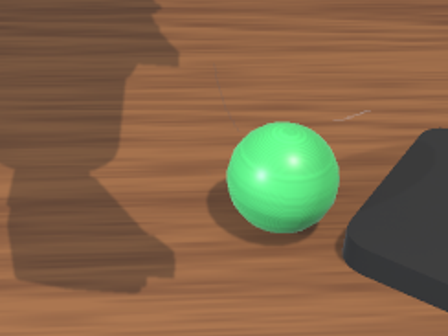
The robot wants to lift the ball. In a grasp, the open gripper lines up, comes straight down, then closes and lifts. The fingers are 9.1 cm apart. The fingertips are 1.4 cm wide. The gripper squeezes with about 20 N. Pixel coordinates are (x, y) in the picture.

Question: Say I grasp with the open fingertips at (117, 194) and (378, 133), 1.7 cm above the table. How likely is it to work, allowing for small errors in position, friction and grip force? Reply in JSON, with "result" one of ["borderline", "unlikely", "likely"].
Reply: {"result": "likely"}
